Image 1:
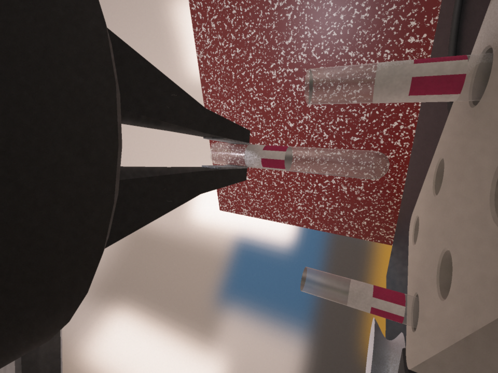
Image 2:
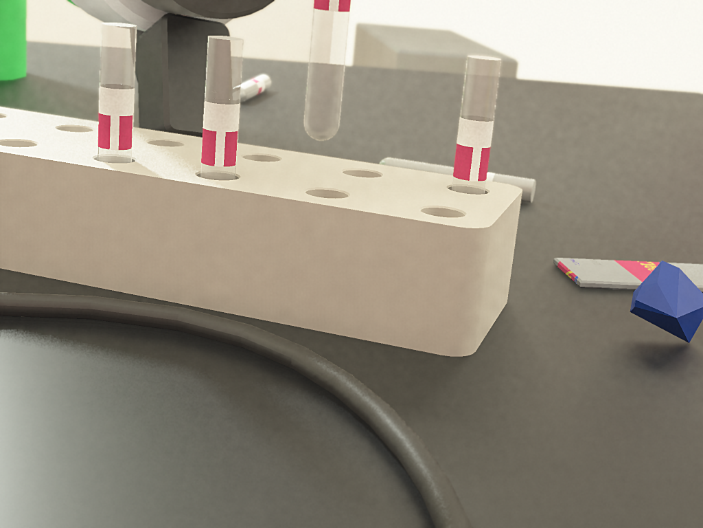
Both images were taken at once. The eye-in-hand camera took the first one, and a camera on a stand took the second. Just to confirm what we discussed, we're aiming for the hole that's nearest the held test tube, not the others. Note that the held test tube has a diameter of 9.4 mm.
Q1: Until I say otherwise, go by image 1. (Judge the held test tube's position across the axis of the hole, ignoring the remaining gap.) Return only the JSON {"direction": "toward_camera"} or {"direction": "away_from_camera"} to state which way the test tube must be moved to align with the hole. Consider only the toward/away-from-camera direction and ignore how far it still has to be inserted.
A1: {"direction": "away_from_camera"}
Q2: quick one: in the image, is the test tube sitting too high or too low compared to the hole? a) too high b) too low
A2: a
